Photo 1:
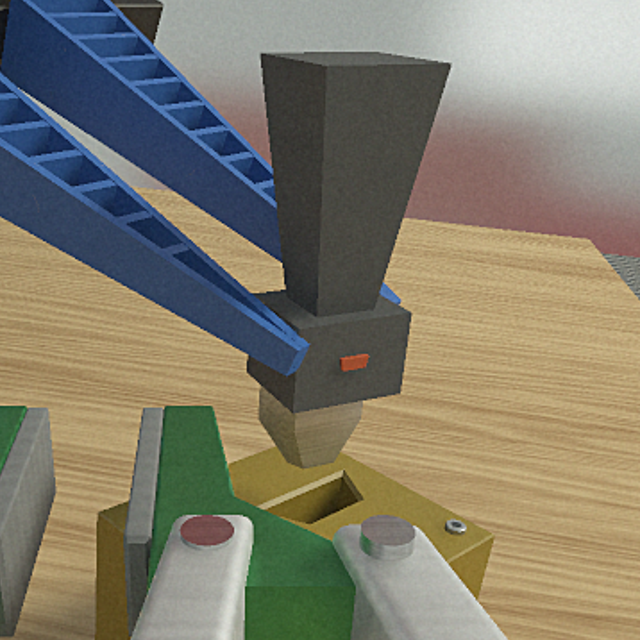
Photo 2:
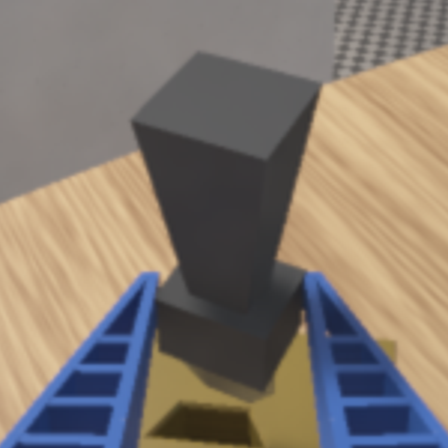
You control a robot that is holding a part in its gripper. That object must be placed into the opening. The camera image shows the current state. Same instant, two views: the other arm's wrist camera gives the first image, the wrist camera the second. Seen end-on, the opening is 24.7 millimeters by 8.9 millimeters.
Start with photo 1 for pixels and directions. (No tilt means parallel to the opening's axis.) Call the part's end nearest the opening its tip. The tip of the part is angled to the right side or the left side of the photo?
It is angled to the right side.
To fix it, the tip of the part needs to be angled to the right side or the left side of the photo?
It needs to be angled to the left side.
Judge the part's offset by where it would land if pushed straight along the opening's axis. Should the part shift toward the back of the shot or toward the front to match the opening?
Toward the back
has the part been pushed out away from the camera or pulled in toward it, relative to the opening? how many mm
pulled in toward the camera, 4.8 mm
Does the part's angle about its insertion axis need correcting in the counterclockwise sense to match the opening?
Yes.
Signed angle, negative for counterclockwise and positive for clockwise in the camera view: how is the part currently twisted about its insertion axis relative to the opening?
17°
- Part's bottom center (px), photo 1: [314, 461]
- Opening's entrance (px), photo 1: [318, 499]
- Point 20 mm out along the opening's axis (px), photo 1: [332, 410]
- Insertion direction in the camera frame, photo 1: [-0.07, 0.89, 0.45]
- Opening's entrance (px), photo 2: [210, 423]
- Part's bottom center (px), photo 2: [231, 389]
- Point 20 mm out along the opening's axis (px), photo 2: [203, 365]
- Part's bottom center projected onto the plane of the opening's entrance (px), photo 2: [234, 420]
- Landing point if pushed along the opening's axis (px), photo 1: [307, 510]
